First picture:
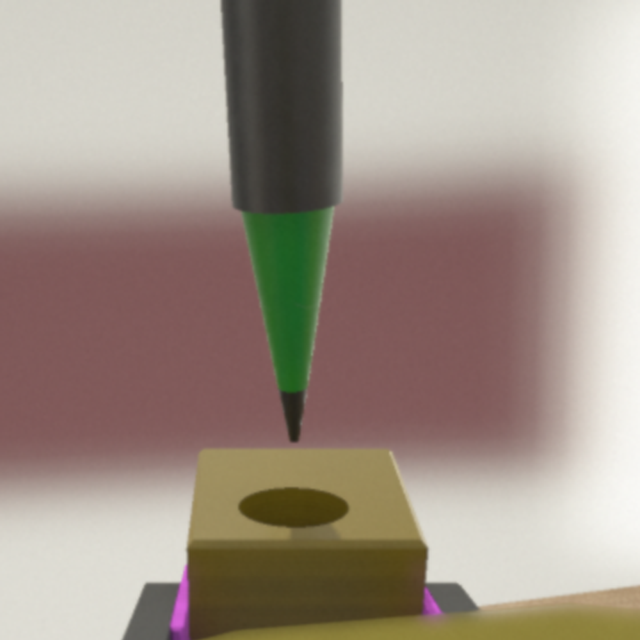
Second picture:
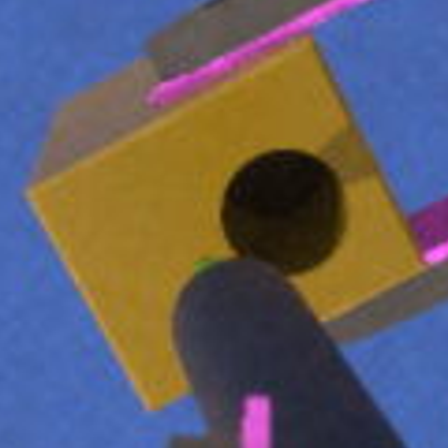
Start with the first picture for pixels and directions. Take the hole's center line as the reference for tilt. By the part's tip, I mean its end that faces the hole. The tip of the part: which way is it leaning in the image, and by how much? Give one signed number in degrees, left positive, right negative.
-3°

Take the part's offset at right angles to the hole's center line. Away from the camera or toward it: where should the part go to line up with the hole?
Toward it

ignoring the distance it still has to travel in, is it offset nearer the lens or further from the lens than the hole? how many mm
further from the lens, 9.6 mm

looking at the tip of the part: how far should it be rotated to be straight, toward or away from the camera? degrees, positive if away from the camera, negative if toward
-5°

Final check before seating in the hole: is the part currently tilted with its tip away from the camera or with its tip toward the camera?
It is tilted with its tip 5° away from the camera.
